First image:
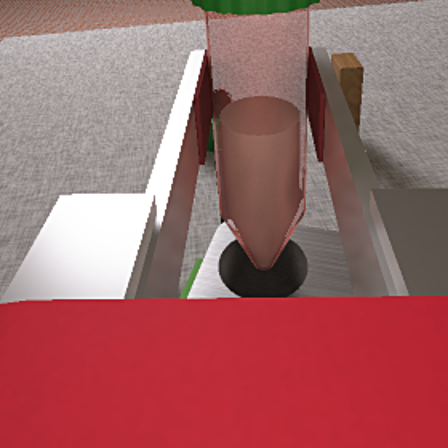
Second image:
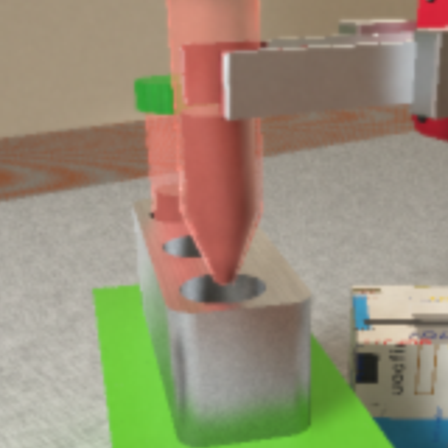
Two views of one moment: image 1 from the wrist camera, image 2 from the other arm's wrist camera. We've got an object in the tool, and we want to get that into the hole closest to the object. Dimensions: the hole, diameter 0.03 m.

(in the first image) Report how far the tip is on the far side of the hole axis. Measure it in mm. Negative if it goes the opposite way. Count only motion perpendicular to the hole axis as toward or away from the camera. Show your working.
The first image: tip at (263, 262), hole at (262, 264)
The second image: tip at (225, 281), hole at (222, 287)
Let g be the gap along the axis, d the offset away from the first image's camera, and s the offset to the right in the first image
s ≈ 0.3 mm
In the first image it looks 0.5 mm out along the axis: 0.69 g + 0.72 d = 0.5
In the second image it looks 2.0 mm out along the axis: 0.94 g - 0.14 d + 0.32 s = 2.0
Solving: g = 1.9 mm, d = -1.1 mm
So: -1.1
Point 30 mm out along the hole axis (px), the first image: (260, 191)
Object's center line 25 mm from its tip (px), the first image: (262, 202)
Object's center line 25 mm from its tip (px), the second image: (222, 209)
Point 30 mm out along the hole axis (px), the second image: (218, 200)
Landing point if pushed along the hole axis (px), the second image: (225, 286)
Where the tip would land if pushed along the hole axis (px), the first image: (263, 266)
